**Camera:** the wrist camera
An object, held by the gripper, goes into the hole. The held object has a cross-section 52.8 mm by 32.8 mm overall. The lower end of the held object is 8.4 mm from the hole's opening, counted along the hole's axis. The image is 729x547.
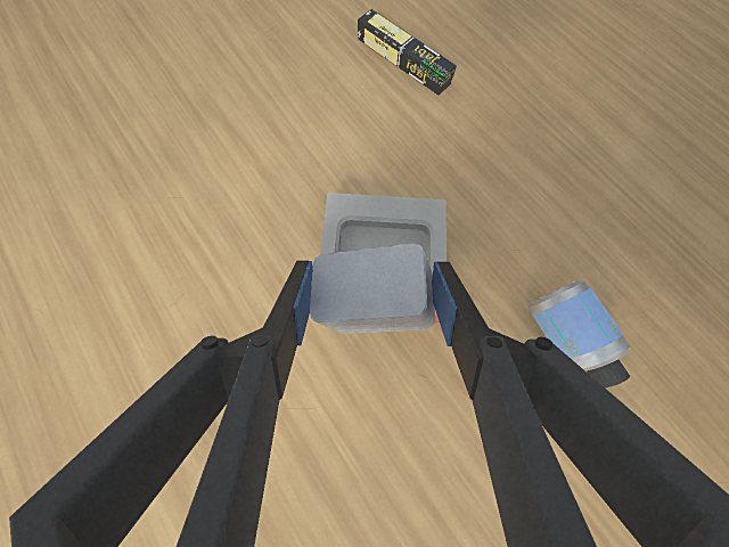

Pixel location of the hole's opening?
(384,246)

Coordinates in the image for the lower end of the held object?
(383,300)

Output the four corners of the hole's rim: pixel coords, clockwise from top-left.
(341,217), (431,223), (430,277), (335,271)

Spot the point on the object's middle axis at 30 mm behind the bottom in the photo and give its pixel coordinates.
(365,283)

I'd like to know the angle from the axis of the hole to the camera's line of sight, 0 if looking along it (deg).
23°

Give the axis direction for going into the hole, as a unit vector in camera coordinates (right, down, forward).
[-0.01, 0.30, 0.95]

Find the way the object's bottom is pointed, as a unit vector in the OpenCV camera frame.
[0.30, 0.32, 0.90]

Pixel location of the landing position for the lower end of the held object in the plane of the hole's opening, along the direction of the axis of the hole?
(382,303)

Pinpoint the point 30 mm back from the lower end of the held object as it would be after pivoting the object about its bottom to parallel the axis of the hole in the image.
(387,285)

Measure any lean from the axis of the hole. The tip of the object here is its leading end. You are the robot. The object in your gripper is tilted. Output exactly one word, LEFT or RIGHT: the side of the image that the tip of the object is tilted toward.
RIGHT

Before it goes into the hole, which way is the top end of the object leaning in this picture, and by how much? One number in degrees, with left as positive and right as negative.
18°

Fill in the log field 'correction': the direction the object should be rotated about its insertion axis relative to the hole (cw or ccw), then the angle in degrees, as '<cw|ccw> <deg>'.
cw 3

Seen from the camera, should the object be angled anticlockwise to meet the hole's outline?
No

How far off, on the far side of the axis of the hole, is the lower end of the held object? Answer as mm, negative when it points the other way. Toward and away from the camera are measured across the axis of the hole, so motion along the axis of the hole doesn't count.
-33.3

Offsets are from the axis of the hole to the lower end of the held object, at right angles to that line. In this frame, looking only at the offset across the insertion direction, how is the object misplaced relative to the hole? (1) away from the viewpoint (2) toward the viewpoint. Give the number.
2
